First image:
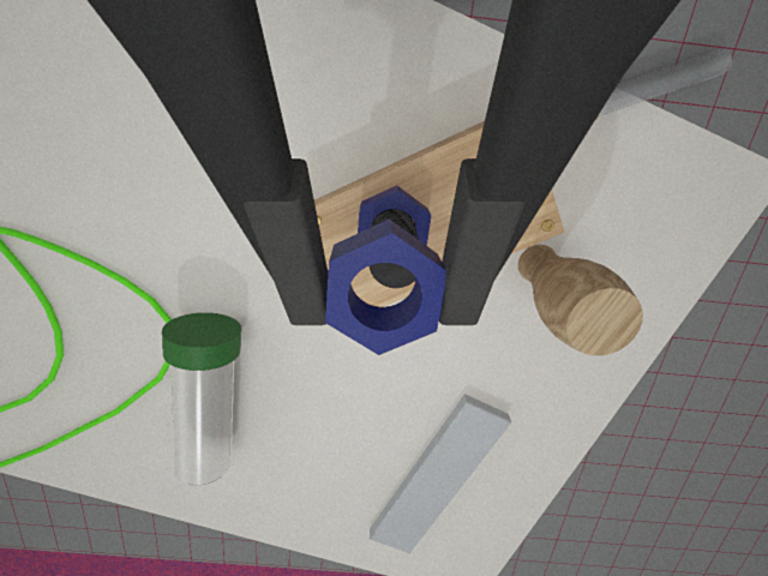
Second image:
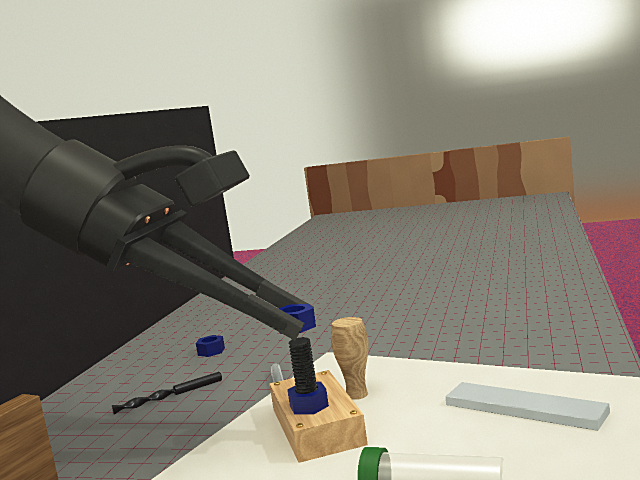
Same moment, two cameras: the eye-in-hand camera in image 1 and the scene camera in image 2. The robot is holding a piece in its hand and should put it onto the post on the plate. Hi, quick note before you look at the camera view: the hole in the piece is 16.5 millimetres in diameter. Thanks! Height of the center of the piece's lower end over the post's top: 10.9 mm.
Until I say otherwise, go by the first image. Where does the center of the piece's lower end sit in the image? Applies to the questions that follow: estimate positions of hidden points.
[383, 276]
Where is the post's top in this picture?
[396, 263]
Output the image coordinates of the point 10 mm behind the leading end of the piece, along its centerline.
[384, 291]
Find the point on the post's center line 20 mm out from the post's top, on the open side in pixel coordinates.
[398, 289]
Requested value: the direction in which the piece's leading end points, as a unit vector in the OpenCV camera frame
[-0.04, -0.37, 0.93]
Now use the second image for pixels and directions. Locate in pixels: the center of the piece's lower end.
[296, 327]
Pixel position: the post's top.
[299, 340]
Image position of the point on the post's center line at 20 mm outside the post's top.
[295, 313]
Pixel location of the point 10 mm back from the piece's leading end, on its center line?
[294, 314]
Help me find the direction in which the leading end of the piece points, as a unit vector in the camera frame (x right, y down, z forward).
[0.12, 0.98, 0.15]
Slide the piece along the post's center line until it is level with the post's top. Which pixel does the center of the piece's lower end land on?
[298, 342]
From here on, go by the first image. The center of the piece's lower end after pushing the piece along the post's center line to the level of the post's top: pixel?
[383, 263]
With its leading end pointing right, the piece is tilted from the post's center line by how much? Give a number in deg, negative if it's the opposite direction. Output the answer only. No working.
-2
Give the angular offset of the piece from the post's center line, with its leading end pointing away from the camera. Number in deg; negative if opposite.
-1
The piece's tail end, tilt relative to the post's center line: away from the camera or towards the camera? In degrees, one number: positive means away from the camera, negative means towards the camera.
1
